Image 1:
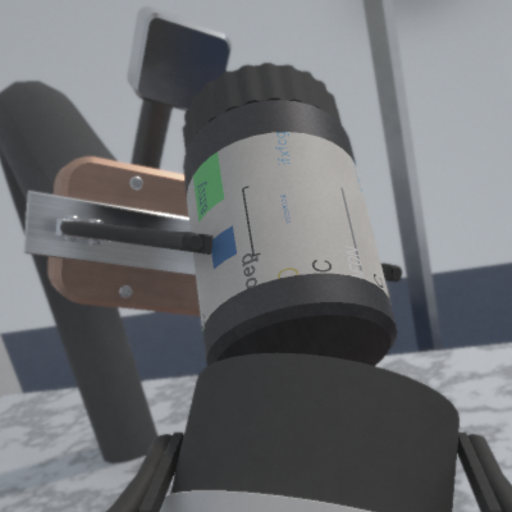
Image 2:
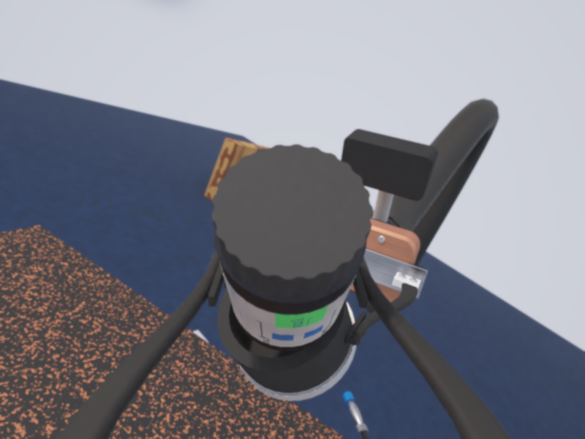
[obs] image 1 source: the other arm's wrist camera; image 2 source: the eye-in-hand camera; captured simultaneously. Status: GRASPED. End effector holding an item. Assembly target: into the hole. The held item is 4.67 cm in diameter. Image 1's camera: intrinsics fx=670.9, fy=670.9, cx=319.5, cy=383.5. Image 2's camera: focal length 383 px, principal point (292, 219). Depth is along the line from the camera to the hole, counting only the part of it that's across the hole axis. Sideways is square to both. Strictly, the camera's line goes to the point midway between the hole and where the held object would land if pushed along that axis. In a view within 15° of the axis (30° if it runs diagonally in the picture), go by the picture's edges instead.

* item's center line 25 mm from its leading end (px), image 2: (287, 274)
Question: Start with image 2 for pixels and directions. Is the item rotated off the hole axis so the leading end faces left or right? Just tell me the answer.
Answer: left
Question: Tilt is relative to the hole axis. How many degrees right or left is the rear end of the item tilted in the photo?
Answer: 10° right.
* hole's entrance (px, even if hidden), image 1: (326, 408)
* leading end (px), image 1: (304, 359)
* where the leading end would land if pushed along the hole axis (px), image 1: (296, 404)
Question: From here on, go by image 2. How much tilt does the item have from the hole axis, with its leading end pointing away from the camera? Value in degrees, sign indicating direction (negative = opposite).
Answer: 16
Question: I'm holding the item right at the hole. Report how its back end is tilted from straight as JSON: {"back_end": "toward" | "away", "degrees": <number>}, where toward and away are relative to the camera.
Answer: {"back_end": "toward", "degrees": 16}
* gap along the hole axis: 11.5 mm
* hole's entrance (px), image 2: (279, 305)
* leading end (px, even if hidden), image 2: (286, 297)
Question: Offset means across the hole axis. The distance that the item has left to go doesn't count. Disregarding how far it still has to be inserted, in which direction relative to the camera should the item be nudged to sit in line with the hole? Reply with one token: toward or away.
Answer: away
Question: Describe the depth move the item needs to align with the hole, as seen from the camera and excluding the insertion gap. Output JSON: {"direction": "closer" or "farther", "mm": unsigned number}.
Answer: {"direction": "farther", "mm": 5.6}
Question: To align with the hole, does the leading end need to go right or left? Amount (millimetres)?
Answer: 4.3 mm left
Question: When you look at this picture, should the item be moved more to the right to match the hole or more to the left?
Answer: left
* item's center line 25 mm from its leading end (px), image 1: (288, 272)
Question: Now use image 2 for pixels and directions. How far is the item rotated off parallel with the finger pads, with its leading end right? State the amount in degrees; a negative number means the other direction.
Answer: -1
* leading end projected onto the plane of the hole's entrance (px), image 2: (292, 309)
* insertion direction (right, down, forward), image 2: [0.23, 0.65, 0.73]
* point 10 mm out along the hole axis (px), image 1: (332, 369)
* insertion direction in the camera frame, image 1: [-0.15, 0.92, -0.35]
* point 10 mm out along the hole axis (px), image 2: (273, 294)
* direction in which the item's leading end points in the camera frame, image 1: [0.17, 0.91, -0.38]
